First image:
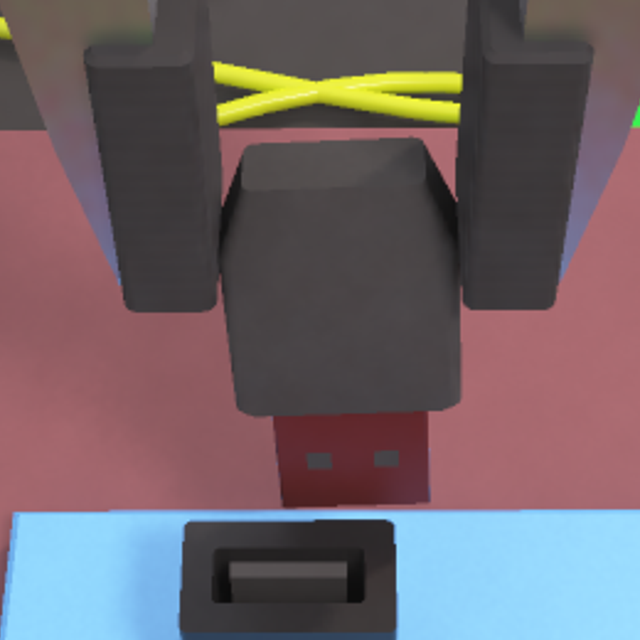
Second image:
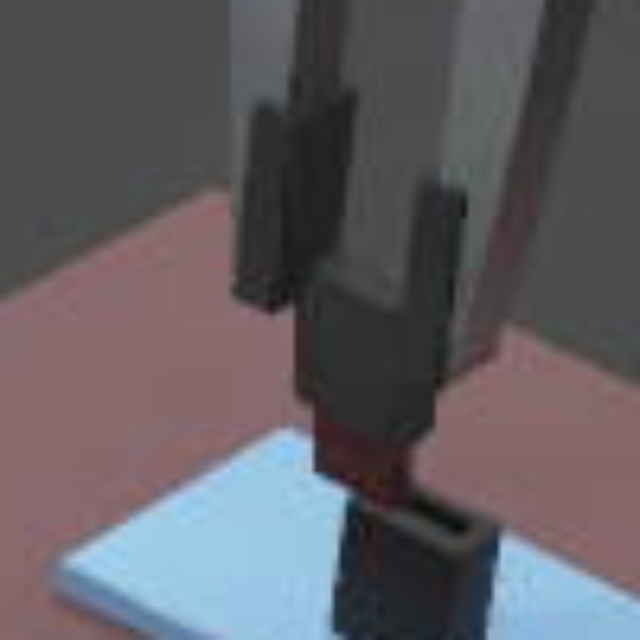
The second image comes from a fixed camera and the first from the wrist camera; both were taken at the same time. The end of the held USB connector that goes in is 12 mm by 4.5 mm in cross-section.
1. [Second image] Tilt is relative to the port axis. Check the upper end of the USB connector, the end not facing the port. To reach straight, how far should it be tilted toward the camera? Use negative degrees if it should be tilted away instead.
-12.2°

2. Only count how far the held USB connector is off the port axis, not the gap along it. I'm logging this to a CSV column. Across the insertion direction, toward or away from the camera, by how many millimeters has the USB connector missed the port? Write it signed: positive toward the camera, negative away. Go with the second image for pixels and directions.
2.0

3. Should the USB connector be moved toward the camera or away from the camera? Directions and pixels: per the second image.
away from the camera

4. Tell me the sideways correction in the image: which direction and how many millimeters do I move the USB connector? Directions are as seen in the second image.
Right, 7.8 mm

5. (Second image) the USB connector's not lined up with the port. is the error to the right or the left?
to the left

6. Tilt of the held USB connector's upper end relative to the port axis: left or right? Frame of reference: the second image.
Left

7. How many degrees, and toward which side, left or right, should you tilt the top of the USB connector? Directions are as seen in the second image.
4.4 degrees, right
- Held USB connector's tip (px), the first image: [356, 486]
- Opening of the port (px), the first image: [288, 575]
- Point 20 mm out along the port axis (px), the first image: [281, 451]
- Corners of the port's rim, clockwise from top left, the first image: [213, 548], [364, 547], [365, 603], [211, 603]
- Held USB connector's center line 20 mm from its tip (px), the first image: [343, 307]
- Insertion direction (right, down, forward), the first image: [0.02, 0.61, 0.79]
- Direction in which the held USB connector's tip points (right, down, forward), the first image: [0.06, 0.77, 0.64]
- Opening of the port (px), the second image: [424, 512]
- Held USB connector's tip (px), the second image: [363, 484]
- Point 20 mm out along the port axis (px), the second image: [443, 373]
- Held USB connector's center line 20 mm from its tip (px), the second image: [365, 363]
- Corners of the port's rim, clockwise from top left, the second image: [371, 499], [395, 485], [476, 524], [453, 540]
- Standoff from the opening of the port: 4.1 mm
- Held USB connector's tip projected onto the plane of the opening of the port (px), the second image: [359, 512]
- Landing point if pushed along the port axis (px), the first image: [355, 510]
